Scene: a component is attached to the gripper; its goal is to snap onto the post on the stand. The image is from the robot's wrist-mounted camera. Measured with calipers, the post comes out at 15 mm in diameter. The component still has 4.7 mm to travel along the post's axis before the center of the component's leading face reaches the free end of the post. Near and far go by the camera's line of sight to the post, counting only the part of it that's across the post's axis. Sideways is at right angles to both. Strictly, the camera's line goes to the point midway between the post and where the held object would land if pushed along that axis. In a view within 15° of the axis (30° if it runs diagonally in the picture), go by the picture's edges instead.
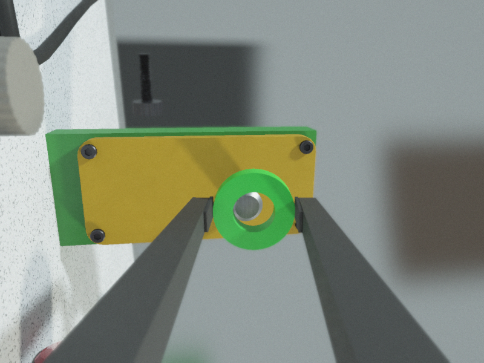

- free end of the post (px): (247, 207)
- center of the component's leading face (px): (253, 206)
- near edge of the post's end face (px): (241, 197)
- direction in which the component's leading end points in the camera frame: [-0.01, -0.28, 0.96]
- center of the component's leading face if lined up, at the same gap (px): (249, 210)
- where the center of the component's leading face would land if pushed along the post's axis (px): (251, 203)
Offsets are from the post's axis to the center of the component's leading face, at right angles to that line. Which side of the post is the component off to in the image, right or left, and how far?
Right, 2.4 mm
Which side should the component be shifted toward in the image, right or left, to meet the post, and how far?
Left, 2.4 mm
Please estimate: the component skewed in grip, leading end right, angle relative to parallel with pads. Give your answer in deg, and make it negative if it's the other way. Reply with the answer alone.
-3
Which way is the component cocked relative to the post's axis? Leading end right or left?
right
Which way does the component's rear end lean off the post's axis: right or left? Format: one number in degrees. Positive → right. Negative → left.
-8
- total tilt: 9°
